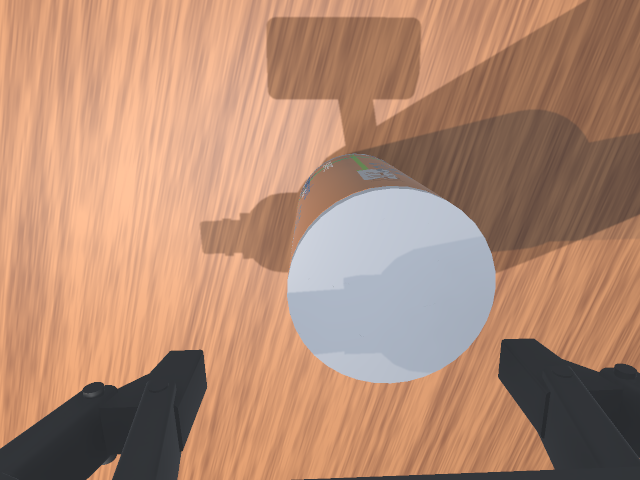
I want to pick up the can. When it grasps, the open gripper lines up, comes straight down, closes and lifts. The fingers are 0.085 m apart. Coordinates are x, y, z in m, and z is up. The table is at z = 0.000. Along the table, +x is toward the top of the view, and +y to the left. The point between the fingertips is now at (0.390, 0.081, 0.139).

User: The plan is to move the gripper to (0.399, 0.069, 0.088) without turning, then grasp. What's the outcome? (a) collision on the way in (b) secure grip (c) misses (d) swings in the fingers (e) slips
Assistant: b
